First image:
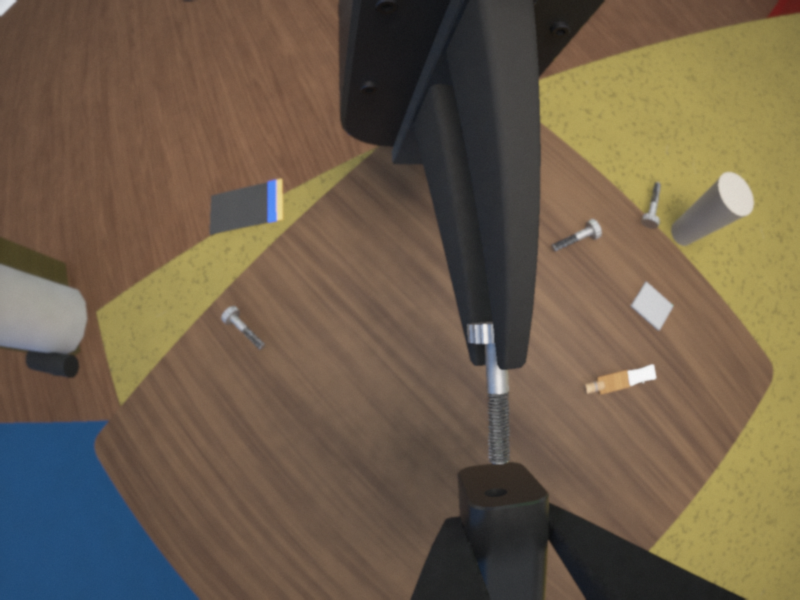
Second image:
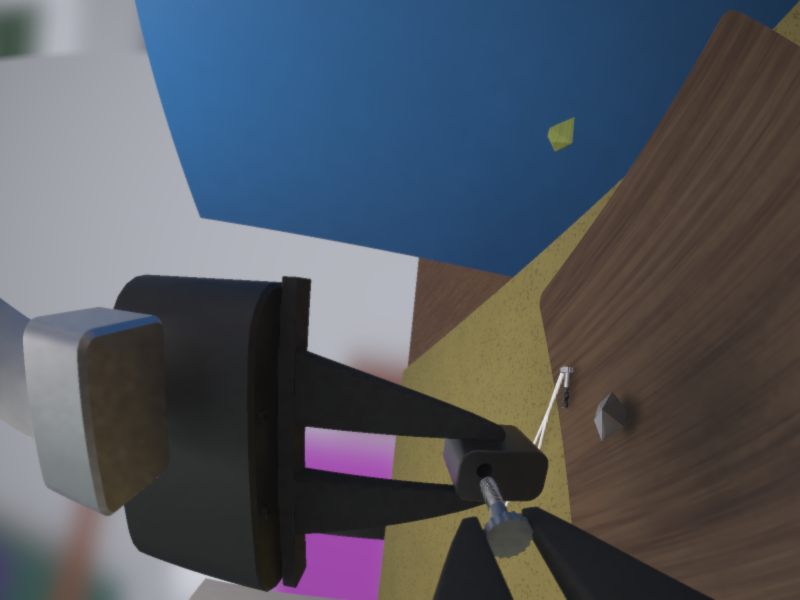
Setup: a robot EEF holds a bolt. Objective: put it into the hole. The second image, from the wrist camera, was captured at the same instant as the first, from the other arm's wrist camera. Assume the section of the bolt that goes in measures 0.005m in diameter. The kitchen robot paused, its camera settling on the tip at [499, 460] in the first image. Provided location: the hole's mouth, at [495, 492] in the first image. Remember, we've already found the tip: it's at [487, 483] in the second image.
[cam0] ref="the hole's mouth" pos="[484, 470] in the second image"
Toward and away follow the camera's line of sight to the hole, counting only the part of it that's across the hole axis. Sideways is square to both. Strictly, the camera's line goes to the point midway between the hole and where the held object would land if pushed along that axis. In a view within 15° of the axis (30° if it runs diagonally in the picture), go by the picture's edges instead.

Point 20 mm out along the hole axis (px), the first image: [492, 410]
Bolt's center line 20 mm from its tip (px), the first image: [497, 374]
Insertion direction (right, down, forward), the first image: [0.07, 0.99, -0.08]
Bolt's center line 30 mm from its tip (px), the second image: [507, 536]
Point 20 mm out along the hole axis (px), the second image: [500, 498]
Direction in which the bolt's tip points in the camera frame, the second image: [0.03, -0.03, 1.00]
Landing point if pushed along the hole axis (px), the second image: [481, 473]
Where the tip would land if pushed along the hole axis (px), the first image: [500, 493]
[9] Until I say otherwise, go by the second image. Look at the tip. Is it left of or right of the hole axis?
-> Left
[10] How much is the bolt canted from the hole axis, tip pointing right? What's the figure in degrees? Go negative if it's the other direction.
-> 3
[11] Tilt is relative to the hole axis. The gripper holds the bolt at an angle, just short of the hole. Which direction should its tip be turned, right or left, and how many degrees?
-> Left, 3 degrees
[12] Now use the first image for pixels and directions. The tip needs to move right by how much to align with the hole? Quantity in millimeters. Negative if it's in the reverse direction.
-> -1.0
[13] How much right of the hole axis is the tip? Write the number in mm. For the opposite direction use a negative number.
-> 1.0
